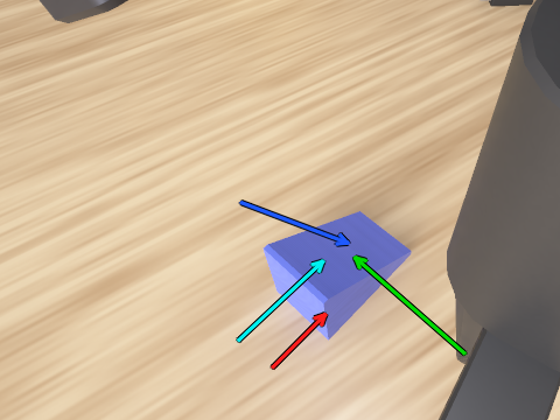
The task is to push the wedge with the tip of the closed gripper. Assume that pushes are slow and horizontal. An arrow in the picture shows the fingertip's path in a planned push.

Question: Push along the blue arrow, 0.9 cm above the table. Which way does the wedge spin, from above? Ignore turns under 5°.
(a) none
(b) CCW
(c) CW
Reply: c
